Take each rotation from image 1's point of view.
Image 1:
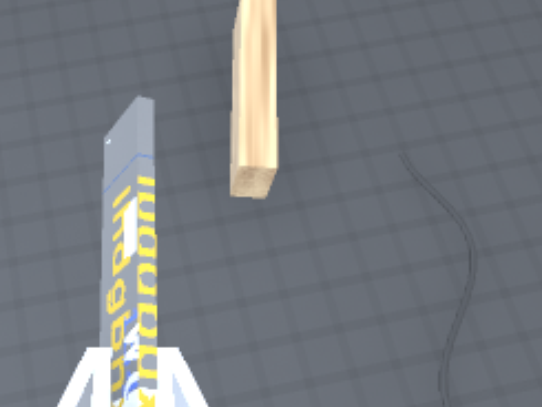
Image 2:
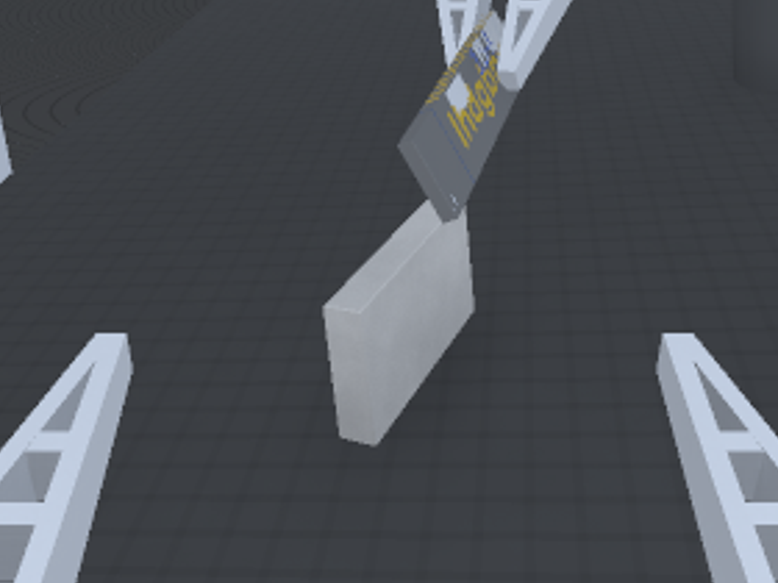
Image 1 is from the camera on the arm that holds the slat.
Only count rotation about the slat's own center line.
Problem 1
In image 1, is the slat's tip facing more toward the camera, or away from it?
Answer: Away
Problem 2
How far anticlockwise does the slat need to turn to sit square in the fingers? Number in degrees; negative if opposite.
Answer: 23
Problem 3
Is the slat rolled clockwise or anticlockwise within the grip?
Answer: Clockwise
